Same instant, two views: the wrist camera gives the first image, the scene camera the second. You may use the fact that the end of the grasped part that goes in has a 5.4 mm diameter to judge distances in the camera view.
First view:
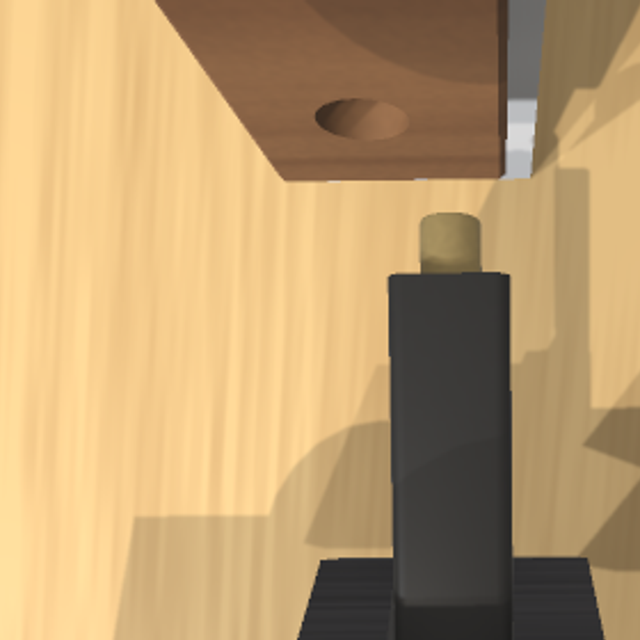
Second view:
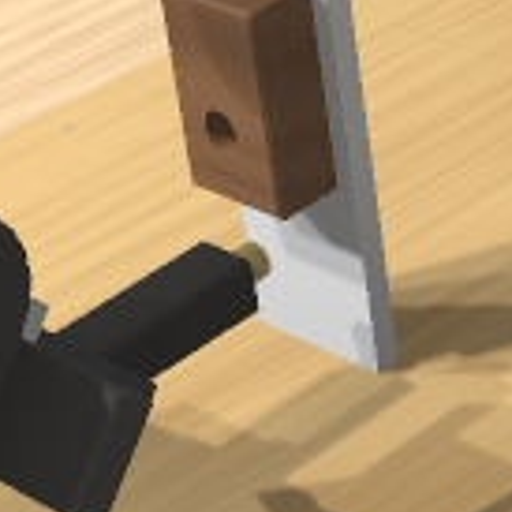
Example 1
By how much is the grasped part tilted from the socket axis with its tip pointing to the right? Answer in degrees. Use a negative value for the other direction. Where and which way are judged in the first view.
0

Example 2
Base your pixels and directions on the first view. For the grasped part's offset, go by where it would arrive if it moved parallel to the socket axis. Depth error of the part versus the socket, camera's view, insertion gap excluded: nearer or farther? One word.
farther

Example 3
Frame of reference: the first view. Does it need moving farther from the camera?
No.

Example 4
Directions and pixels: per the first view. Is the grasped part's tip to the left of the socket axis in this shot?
no

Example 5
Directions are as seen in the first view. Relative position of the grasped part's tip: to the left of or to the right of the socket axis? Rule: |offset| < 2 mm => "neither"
right

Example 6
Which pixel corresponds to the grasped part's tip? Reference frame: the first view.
(450, 221)

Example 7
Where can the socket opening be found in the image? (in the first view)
(362, 120)

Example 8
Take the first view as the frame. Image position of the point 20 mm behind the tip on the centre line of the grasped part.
(453, 454)

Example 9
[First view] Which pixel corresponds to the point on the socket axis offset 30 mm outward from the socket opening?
(371, 577)

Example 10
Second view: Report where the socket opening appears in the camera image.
(220, 131)

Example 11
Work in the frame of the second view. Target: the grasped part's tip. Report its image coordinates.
(257, 258)

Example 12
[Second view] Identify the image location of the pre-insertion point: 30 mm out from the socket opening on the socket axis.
(52, 232)

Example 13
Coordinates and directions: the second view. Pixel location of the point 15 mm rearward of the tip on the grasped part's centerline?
(177, 309)

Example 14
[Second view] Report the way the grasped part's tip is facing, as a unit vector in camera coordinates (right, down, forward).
[0.74, -0.47, 0.49]

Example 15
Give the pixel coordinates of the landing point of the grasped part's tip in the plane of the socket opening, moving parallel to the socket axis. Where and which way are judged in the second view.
(262, 255)

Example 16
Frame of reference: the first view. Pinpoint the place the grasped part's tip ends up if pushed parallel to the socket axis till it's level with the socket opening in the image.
(450, 210)

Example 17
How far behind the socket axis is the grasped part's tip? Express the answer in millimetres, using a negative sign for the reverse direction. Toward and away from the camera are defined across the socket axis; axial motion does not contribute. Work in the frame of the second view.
7

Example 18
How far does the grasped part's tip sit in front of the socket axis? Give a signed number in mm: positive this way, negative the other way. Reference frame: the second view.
-7
